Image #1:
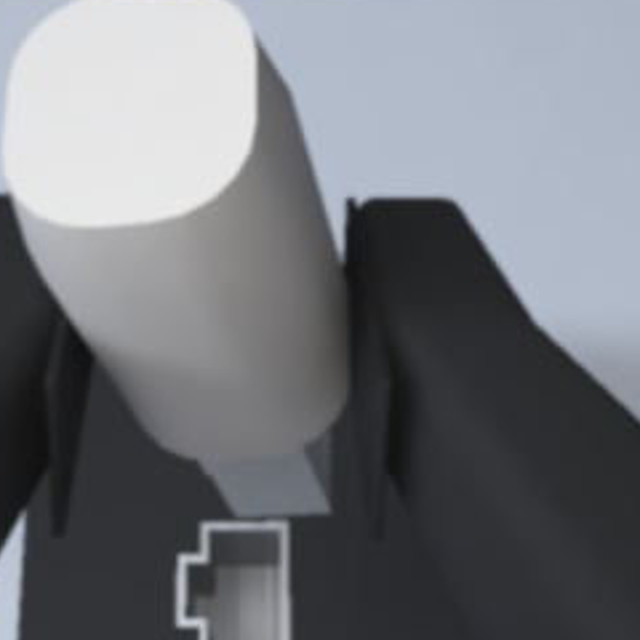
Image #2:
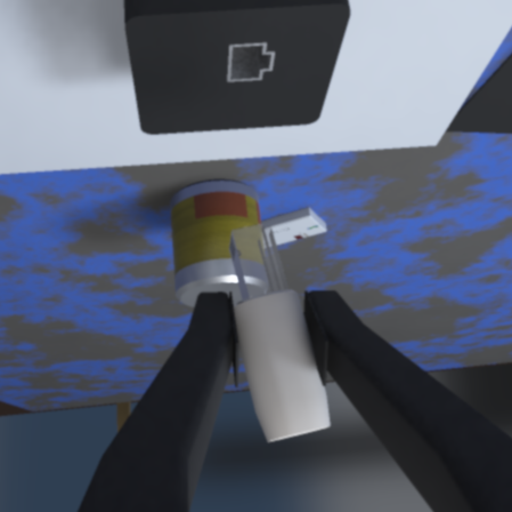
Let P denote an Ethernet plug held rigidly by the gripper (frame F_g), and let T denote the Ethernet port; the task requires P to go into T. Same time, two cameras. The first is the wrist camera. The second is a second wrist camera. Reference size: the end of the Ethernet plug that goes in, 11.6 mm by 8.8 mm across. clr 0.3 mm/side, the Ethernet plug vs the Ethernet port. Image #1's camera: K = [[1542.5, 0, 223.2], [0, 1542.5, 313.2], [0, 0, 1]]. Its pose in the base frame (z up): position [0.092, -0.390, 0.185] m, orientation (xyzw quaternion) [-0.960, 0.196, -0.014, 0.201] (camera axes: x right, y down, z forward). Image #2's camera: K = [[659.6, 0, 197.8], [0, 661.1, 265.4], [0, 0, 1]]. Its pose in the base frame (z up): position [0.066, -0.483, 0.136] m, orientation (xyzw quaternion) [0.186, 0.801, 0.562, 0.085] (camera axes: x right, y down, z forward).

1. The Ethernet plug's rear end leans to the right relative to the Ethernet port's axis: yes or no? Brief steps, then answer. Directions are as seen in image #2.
Tip at (245, 235)
30 mm back along its center line: (282, 372)
If it were straight, that would be at (259, 374)
The difference has a component of 22.3 px to the right
At about 5.02 px/mm, that's 22.3 / 5.02 = 4.4 mm
Its rear end leans asin(4.4 / 30) = 8° that way, so its tip points to the left
=> yes
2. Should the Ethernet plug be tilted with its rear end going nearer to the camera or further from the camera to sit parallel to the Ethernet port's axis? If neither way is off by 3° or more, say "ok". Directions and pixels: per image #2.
nearer
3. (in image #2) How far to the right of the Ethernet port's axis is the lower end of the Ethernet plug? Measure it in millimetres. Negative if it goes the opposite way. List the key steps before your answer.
Tip at (245, 235), Ethernet port at (246, 62)
Gap along the axis ≈ 43.9 mm
Pushed straight in, it lands at (227, 66)
Its miss has a component of 19.4 px to the left
Scale that way ≈ 4.23 px/mm
Offset = 19.4 / 4.23 = 4.6 mm
=> -4.6
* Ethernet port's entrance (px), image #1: (244, 590)
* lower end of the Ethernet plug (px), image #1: (284, 438)
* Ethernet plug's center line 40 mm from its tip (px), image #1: (141, 129)
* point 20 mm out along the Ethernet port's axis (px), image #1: (235, 536)
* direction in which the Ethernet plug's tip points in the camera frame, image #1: [0.21, 0.44, 0.87]
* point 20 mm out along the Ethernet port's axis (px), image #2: (255, 135)
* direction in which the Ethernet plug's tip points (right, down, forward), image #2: [-0.23, -0.93, 0.29]
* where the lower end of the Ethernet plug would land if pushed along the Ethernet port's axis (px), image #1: (291, 582)
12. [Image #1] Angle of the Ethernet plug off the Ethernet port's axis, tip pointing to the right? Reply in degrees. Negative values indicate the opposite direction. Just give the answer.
9
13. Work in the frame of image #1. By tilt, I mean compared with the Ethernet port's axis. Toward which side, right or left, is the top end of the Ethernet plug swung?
left
